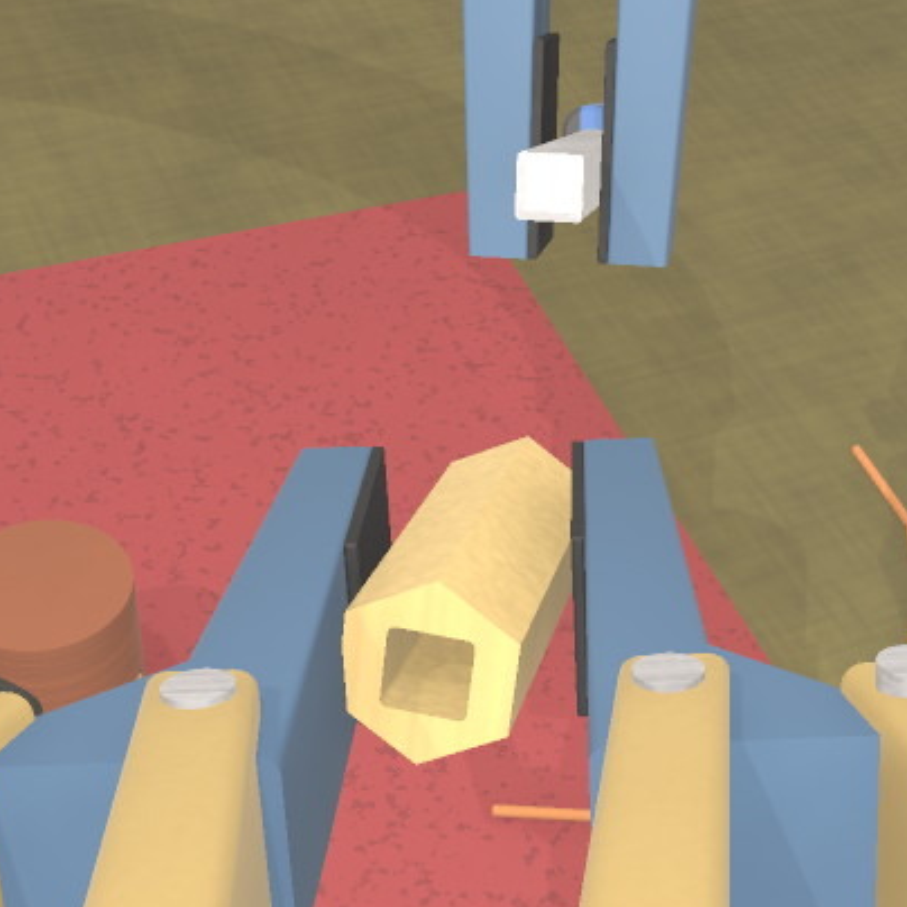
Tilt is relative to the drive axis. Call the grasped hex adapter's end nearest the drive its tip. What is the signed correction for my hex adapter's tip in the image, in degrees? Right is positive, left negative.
-4°
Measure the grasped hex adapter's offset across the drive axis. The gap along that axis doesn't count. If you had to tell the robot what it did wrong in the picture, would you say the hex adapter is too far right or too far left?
I'd say it's too far left.
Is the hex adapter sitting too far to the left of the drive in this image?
Yes
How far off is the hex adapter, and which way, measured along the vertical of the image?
29.1 mm toward the bottom
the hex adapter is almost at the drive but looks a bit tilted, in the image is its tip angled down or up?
its tip is angled up.
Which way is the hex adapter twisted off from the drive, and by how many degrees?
Clockwise, 6°
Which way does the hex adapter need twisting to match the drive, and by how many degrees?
Counterclockwise, 6°
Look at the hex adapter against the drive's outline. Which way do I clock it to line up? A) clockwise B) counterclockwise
B
